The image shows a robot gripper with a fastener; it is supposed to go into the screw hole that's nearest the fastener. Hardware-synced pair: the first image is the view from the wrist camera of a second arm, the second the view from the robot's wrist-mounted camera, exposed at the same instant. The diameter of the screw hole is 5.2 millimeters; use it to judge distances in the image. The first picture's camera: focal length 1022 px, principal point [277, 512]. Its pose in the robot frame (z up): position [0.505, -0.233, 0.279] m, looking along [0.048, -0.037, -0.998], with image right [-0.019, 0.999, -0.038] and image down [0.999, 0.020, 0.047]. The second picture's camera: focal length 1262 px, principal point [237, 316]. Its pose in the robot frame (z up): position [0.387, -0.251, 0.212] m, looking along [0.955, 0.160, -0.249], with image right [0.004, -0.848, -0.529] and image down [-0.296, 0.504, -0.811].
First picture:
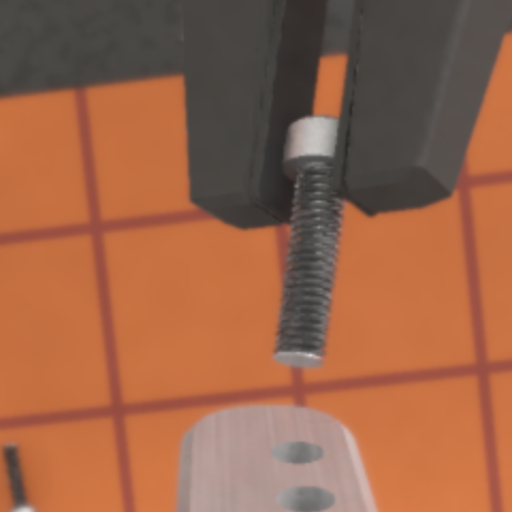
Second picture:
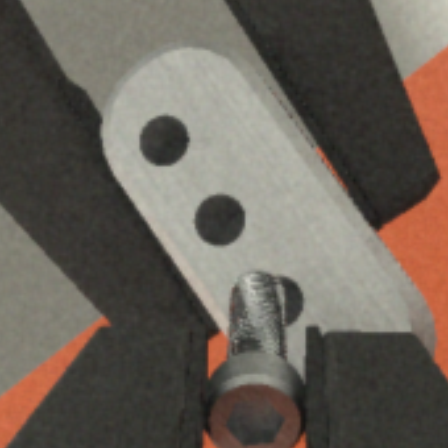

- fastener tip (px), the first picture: [298, 361]
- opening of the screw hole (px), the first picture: [297, 452]
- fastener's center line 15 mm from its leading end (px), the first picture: [319, 203]
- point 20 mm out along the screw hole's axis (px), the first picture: [299, 241]
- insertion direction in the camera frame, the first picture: [0.00, 0.89, 0.46]
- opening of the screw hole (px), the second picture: [277, 302]
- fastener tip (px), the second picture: [257, 293]
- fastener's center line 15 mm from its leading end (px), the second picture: [255, 376]
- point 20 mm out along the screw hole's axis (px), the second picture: [230, 282]
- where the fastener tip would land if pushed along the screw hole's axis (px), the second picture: [277, 301]
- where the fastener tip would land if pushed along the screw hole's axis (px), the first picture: [297, 452]
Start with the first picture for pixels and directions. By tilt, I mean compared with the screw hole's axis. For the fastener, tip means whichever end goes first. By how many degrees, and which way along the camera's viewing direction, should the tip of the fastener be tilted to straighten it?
32° away from the camera
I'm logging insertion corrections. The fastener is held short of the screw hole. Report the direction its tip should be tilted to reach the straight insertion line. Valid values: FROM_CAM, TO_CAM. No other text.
FROM_CAM
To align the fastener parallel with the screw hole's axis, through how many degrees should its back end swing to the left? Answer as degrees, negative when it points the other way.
7
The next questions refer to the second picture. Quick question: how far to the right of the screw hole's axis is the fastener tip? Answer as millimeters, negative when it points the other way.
0.0
